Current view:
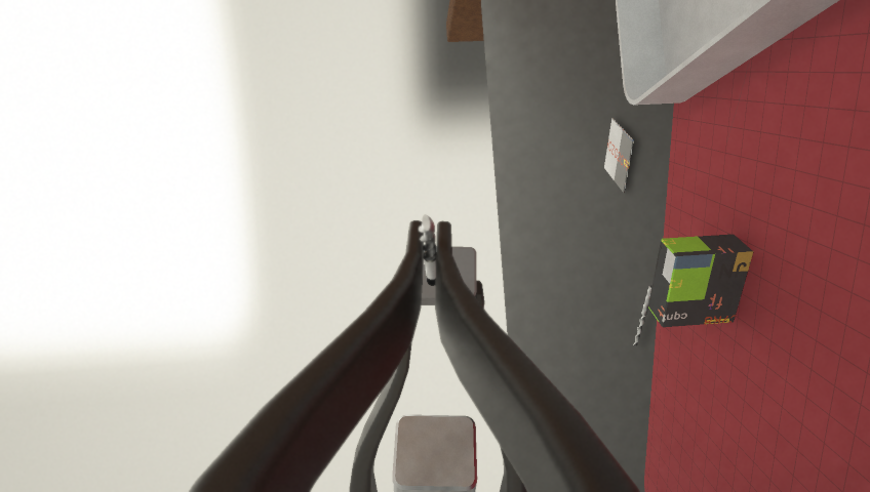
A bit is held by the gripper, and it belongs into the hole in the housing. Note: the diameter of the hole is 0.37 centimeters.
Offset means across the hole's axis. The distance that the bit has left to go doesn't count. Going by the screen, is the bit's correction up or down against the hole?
The correction is up on the screen.
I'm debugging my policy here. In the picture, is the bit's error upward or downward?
Downward
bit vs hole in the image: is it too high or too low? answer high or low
low
